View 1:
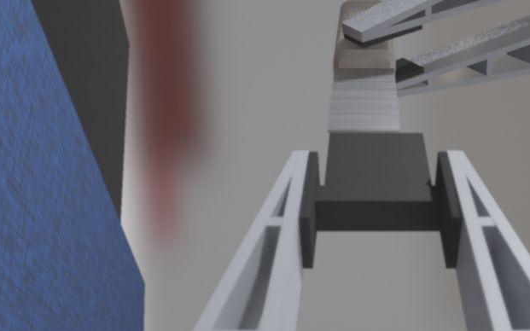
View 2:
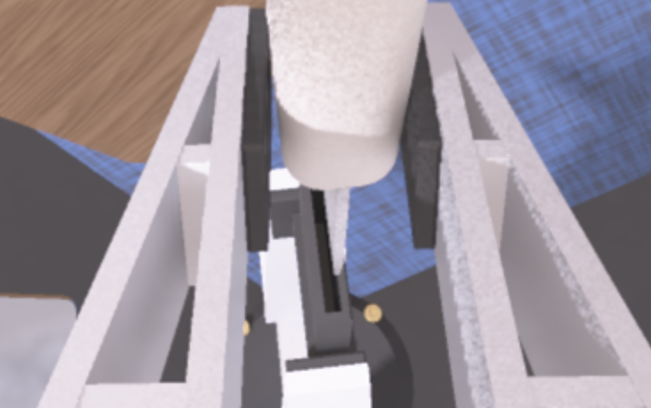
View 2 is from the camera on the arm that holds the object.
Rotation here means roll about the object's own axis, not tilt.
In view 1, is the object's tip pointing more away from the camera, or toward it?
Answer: toward
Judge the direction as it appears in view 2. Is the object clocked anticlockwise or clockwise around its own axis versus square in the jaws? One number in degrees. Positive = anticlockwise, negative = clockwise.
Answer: +6
